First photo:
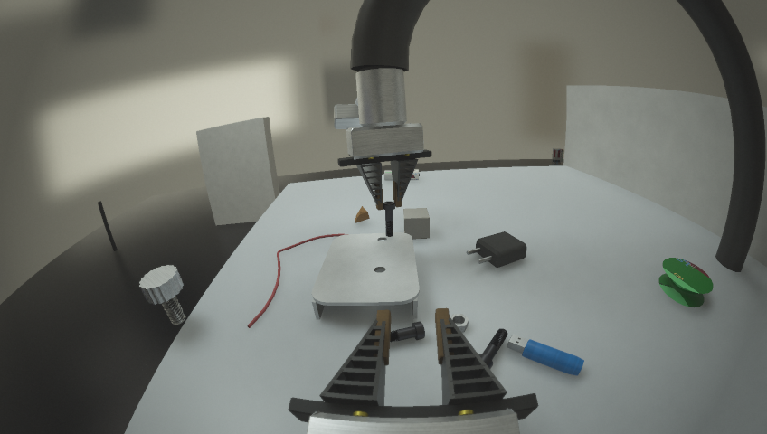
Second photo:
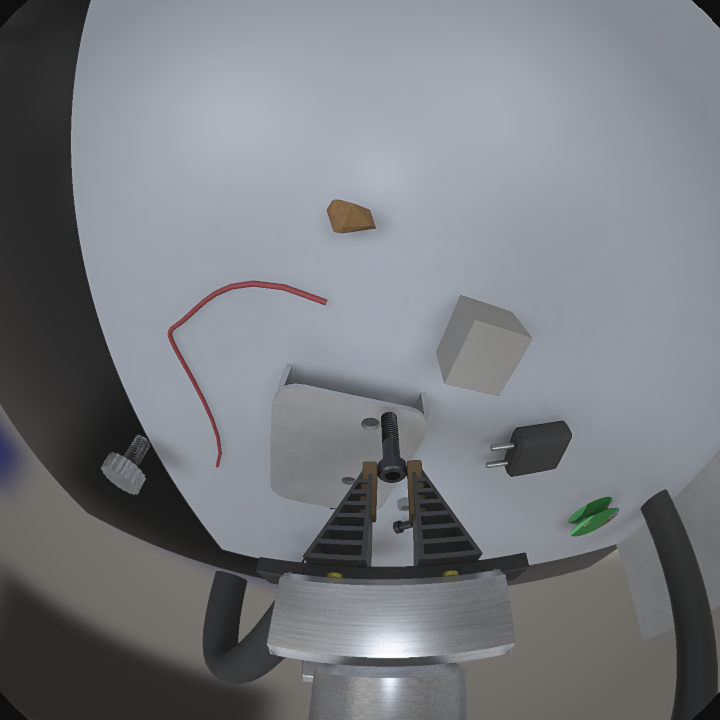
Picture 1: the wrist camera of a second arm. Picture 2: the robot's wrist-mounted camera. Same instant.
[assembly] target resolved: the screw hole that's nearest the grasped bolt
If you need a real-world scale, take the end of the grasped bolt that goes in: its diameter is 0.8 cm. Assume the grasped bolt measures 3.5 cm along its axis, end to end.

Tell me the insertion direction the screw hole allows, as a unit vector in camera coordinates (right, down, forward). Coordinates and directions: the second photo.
[0.06, -0.57, 0.82]
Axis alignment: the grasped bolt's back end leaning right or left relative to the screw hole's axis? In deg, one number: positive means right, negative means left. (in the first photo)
2
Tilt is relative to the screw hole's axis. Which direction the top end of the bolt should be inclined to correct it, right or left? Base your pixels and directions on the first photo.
It should be inclined to the left.
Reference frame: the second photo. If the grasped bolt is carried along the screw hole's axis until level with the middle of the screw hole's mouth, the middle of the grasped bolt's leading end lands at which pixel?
(388, 416)
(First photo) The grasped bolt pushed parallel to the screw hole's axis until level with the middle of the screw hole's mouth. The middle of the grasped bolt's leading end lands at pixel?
(389, 235)
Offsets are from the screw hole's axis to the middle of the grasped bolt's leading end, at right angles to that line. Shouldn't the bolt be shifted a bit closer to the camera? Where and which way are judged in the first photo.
Yes
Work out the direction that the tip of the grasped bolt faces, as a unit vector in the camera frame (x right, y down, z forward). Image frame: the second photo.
[0.02, -0.56, 0.82]
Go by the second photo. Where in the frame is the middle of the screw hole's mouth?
(370, 424)
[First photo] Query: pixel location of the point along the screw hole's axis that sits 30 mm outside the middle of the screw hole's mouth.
(380, 211)
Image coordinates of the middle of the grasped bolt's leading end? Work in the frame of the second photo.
(388, 416)
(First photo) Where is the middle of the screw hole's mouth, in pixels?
(382, 239)
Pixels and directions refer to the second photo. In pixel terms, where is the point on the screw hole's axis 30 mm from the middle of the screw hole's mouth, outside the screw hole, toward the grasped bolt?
(368, 473)
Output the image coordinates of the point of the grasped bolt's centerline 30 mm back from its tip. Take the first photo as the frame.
(389, 207)
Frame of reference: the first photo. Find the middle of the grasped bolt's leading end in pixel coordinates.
(389, 235)
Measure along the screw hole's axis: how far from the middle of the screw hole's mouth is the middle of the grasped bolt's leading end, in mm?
0.3 mm
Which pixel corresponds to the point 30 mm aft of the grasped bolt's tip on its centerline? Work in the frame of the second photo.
(392, 466)
